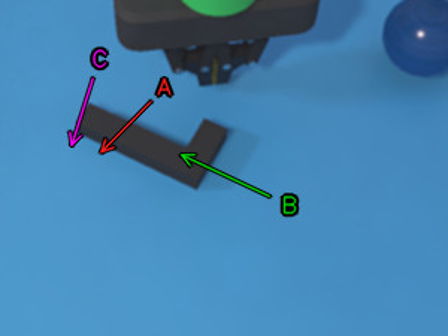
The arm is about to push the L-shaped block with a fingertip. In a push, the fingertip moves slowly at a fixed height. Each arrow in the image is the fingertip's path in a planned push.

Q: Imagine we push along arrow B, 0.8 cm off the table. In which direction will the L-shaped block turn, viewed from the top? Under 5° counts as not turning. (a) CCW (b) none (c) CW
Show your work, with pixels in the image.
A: The push goes from (269, 196) to (181, 155).
In the image, it goes mostly left.
The center of mass is at (156, 145).
The push's line passes through the center of mass.
Pushing left, through the center of mass, slides it with almost no turn.
Answer: b
